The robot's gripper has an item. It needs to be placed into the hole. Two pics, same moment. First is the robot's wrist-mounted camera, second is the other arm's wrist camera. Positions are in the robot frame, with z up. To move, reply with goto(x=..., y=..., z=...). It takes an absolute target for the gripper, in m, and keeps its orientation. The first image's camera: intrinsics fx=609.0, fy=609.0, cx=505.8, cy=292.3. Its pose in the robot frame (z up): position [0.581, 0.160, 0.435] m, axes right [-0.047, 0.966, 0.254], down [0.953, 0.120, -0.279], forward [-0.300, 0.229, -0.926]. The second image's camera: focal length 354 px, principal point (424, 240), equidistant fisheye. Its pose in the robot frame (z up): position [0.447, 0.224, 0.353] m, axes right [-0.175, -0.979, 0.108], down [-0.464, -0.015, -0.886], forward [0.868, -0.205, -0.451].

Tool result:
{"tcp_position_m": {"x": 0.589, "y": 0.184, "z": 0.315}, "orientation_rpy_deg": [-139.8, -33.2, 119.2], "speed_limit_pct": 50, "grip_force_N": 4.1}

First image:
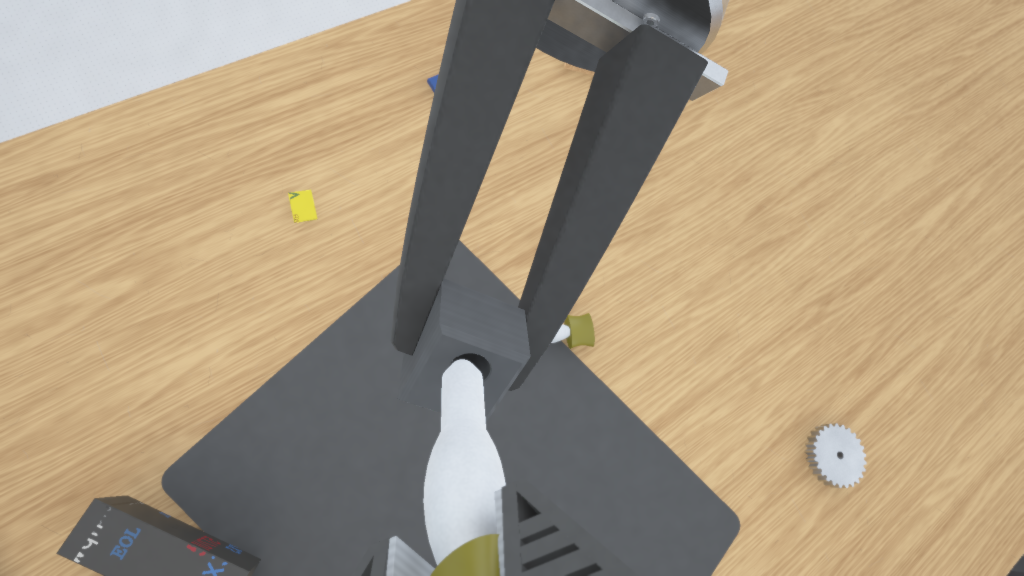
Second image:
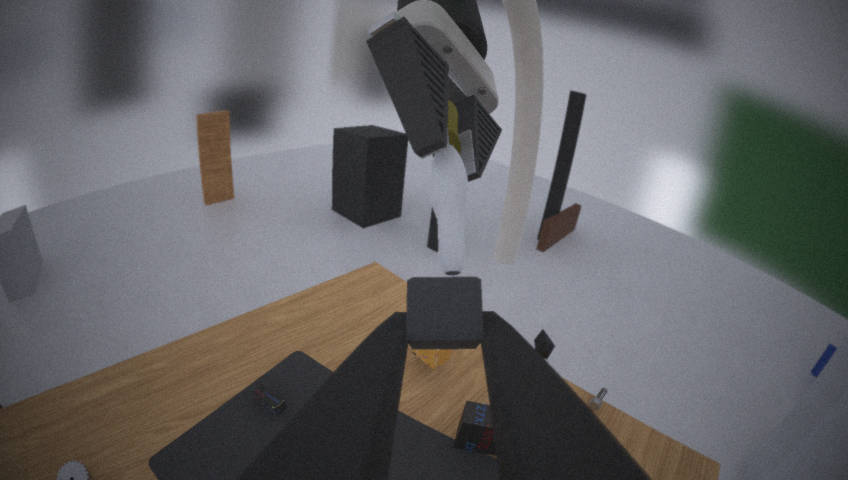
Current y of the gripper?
0.184
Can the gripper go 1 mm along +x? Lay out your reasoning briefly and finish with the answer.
Now at {"x": 0.589, "y": 0.184, "z": 0.315}
Move by {"x": 0.001, "y": 0.000, "z": 0.000}
x: 0.589 + 0.001 = 0.590
y: 0.184 + 0.000 = 0.184
z: 0.315 + 0.000 = 0.315
So: goto(x=0.590, y=0.184, z=0.315)
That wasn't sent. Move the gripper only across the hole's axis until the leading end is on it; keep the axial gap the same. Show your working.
Now at {"x": 0.589, "y": 0.184, "z": 0.315}
Move by {"x": 0.002, "y": 0.003, "z": -0.002}
x: 0.589 + 0.002 = 0.591
y: 0.184 + 0.003 = 0.187
z: 0.315 - 0.002 = 0.313
So: goto(x=0.591, y=0.187, z=0.313)
